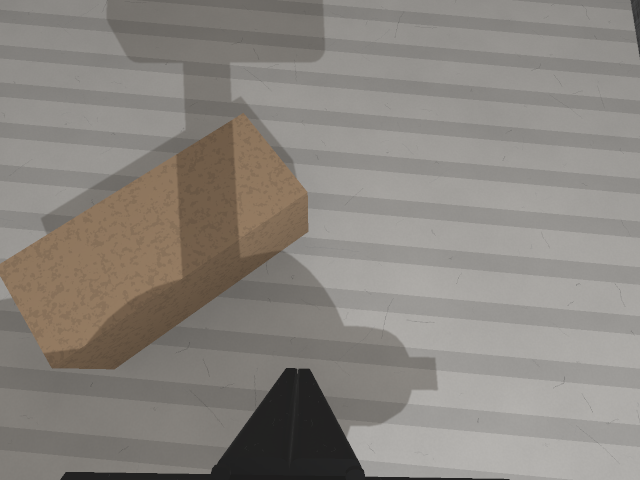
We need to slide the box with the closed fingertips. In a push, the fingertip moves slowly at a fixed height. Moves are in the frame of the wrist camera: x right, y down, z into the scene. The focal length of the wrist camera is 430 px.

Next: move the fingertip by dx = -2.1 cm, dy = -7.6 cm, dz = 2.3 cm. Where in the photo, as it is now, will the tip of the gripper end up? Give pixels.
[253, 190]

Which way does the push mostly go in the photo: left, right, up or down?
up

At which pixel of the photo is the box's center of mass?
[176, 246]

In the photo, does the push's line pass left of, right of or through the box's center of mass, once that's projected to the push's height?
Right of it

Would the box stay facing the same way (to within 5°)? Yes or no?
No
